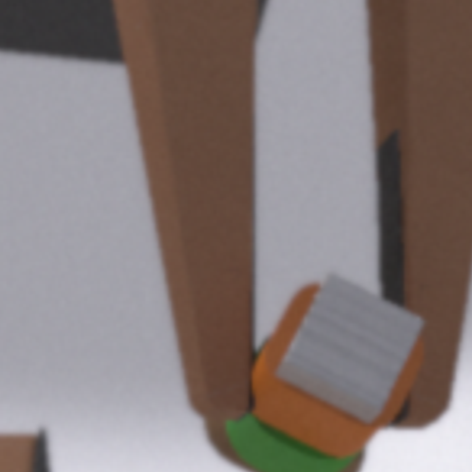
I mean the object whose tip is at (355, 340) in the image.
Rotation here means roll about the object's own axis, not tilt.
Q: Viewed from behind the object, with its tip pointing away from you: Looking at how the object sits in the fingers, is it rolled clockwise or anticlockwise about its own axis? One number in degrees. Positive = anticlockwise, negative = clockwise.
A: +27
